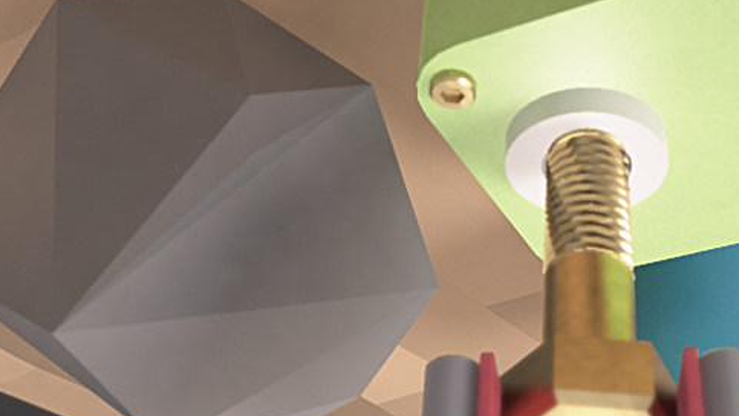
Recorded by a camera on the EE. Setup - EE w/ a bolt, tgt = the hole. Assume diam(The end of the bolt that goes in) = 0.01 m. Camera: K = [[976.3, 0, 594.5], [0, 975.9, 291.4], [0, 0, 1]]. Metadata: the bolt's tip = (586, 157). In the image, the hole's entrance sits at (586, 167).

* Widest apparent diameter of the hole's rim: 91 px
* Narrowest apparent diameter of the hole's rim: 57 px
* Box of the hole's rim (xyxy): [541, 137, 632, 194]
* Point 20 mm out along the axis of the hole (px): (590, 305)
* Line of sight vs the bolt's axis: 43 degrees
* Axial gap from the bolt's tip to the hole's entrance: 0.26 cm
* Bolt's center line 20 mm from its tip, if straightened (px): (590, 301)
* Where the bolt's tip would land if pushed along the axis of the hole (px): (586, 140)
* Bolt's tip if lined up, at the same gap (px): (587, 183)

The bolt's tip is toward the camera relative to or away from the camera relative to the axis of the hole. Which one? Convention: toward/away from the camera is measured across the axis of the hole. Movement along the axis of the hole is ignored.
Toward

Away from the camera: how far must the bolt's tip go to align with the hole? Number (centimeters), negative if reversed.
0.52

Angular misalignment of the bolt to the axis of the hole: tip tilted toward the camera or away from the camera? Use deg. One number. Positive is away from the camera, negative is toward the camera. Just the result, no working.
8
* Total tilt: 8 degrees
